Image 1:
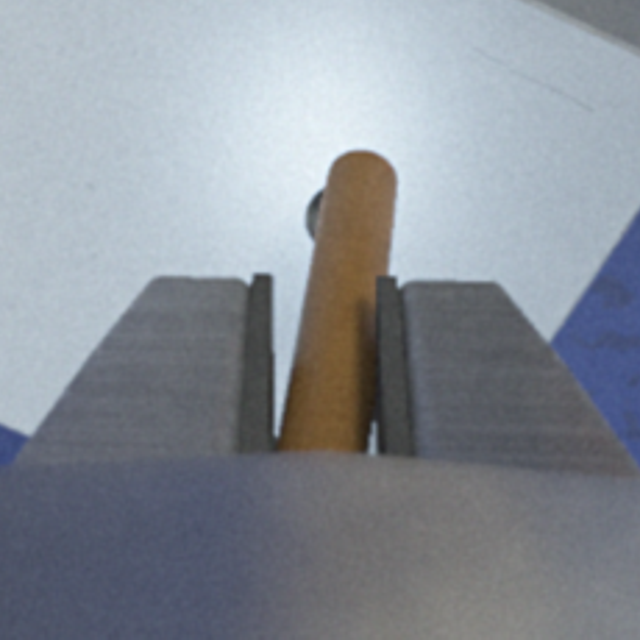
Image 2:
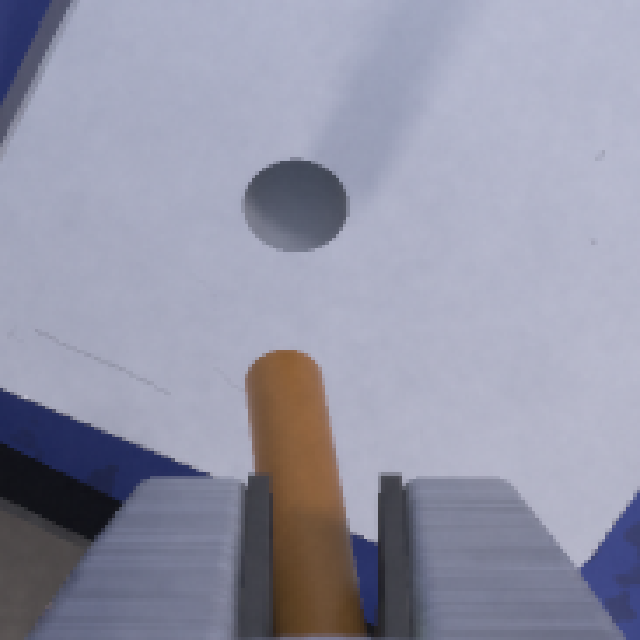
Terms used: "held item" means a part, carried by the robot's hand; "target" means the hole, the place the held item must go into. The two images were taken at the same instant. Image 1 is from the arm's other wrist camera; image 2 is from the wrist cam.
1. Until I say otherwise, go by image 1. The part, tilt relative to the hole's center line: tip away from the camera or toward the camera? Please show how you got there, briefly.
Tip at (362, 180)
20 mm back along its center line: (336, 359)
If it were straight, that would be at (370, 370)
The difference has a component of 9.8 px toward the camera
At about 14.29 px/mm, that's 9.8 / 14.29 = 0.7 mm
Its back end leans asin(0.7 / 20) = 2° that way, so its tip points away from the camera
Answer: Away
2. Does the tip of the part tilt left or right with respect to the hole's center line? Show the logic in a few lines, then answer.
Tip at (362, 180)
20 mm back along its center line: (336, 359)
If it were straight, that would be at (370, 370)
The difference has a component of 34.3 px left
At about 17.29 px/mm, that's 34.3 / 17.29 = 2.0 mm
Its back end leans asin(2.0 / 20) = 6° that way, so its tip points right
Answer: Right
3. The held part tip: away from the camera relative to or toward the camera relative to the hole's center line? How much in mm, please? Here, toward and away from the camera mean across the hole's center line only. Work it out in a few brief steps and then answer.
Image 1: tip at (362, 180), hole at (349, 219)
Image 2: tip at (283, 381), hole at (295, 206)
Let g be the gap along the axis, d the offset away from image 1's camera, and s the offset to the right in image 1
s ≈ 1.0 mm
In image 1 it looks -2.6 mm out along the axis: 0.55 g + 0.83 d - 0.01 s = -2.6
In image 2 it looks 11.3 mm out along the axis: 0.48 g - 0.88 d + 0.06 s = 11.3
Solving: g = 8.0 mm, d = -8.4 mm
Answer: 8.4 mm toward
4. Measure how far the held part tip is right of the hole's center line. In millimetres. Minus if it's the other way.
1.0
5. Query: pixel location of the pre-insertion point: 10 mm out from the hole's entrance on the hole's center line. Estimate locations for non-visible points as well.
(352, 300)
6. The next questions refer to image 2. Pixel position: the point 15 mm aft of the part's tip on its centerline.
(305, 530)
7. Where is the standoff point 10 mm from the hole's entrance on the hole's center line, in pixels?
(293, 284)
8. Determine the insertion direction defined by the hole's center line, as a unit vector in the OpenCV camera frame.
[0.00, -0.48, 0.88]
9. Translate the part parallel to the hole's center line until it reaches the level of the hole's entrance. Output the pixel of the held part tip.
(286, 316)
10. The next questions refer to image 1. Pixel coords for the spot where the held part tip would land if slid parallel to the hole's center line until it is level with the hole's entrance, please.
(359, 121)
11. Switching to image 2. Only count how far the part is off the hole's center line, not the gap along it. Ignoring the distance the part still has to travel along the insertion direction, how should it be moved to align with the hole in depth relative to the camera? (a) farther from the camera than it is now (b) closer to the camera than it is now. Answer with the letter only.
b
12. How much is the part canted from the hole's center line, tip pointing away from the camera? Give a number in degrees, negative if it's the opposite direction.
-2
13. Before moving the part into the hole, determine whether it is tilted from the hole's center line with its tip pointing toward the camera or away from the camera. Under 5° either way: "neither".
neither
